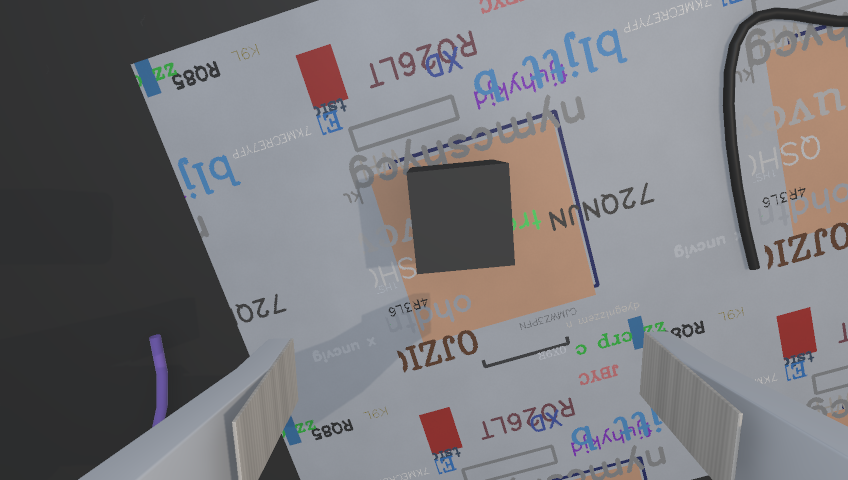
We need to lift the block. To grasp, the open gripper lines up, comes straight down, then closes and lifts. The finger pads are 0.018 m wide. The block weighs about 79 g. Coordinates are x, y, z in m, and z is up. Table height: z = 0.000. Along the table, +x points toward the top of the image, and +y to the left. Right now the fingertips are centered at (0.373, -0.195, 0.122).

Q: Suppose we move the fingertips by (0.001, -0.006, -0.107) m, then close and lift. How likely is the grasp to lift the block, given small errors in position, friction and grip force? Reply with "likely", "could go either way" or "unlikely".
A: could go either way

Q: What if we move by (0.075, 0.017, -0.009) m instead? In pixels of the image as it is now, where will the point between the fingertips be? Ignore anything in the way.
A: (404, 84)

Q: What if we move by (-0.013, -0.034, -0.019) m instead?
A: (569, 376)

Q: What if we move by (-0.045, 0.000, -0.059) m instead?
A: (454, 401)

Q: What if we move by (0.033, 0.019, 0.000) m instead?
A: (397, 251)

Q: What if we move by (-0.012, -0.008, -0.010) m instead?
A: (489, 388)
